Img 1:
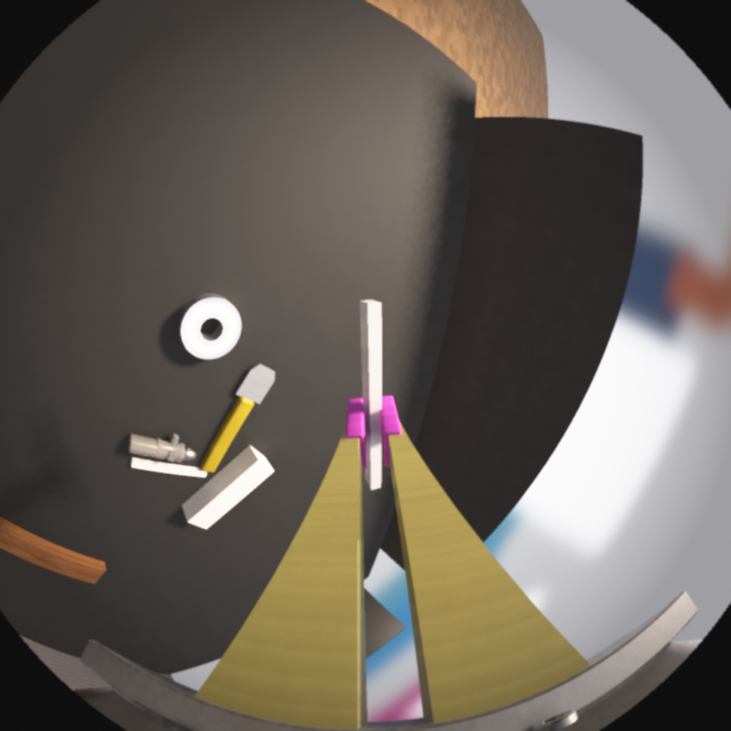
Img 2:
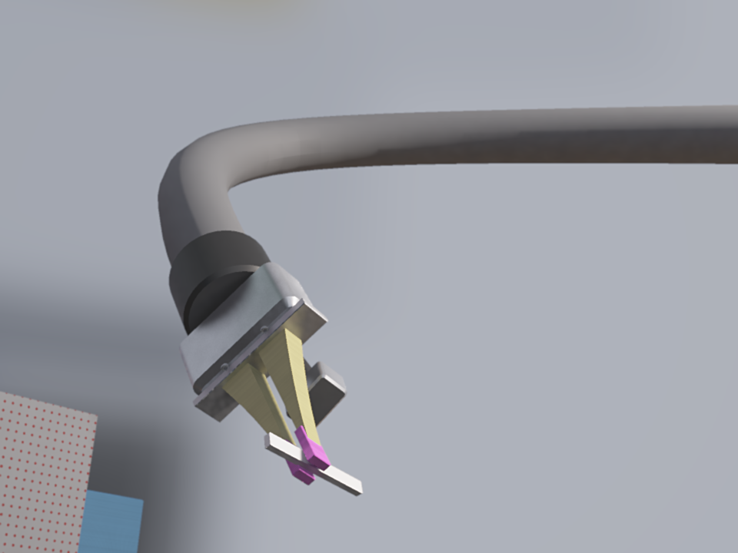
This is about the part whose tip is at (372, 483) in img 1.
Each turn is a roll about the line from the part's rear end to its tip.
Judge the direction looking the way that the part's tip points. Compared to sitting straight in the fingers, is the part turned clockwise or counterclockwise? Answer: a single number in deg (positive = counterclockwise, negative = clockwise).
18
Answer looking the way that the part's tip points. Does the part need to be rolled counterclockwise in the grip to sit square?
no
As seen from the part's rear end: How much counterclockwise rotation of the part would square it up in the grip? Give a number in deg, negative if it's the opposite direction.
-18
